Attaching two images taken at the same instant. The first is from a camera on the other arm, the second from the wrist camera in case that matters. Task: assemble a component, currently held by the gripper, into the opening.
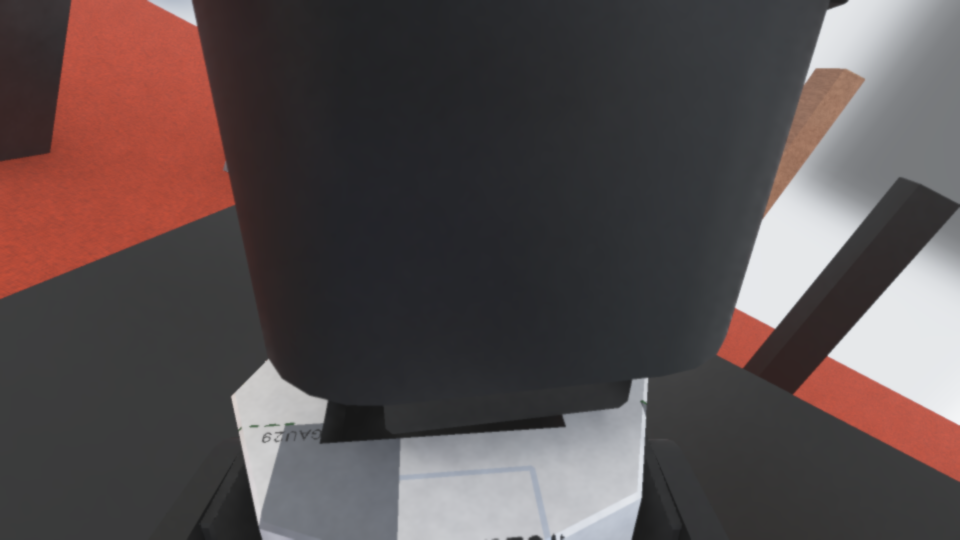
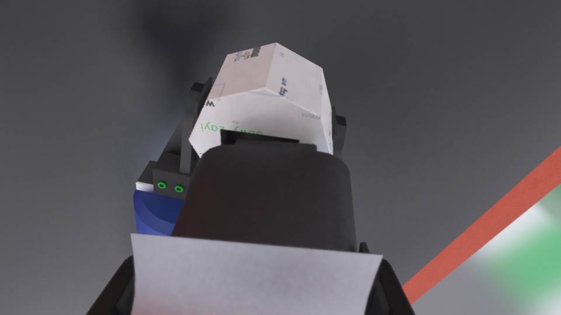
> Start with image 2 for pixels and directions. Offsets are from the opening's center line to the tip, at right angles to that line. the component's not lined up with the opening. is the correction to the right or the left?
to the left

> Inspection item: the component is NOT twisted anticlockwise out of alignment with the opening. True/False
False
